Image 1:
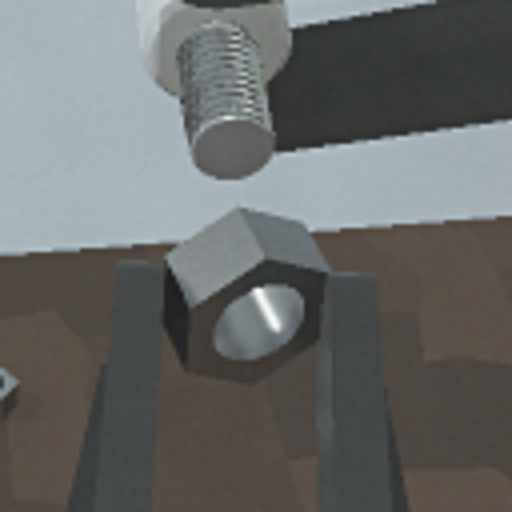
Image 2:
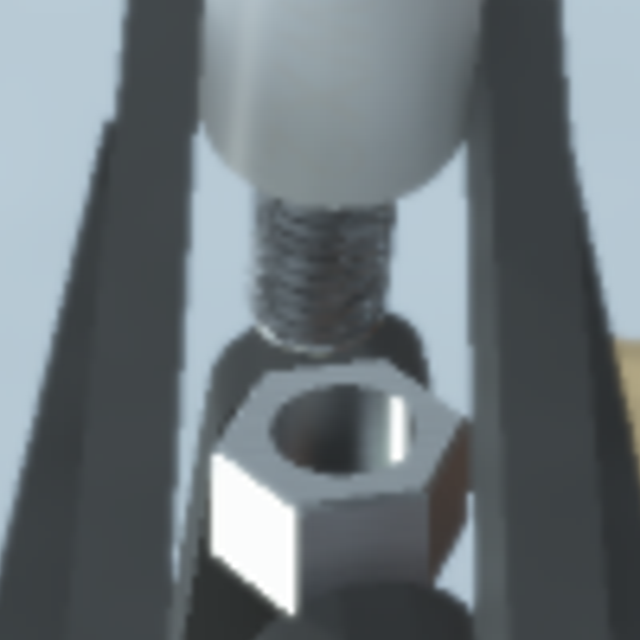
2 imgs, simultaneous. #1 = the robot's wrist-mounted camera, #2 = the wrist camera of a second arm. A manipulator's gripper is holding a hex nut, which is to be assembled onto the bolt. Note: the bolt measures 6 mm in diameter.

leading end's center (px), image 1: (230, 267)
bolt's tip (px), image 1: (232, 149)
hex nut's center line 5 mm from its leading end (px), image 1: (258, 322)
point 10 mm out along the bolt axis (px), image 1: (248, 254)
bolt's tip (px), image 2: (317, 300)
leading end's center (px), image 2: (342, 429)
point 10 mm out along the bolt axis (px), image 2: (302, 467)
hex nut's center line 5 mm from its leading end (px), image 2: (342, 532)
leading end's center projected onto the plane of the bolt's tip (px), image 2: (357, 276)
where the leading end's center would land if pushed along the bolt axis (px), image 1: (216, 171)
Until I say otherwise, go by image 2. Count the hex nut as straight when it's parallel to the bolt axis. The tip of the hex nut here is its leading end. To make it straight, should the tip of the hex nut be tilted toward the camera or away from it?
The tip should be tilted 15° toward the camera.
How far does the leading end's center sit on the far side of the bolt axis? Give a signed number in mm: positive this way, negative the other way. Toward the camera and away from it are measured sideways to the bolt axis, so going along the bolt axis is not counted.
+1.4
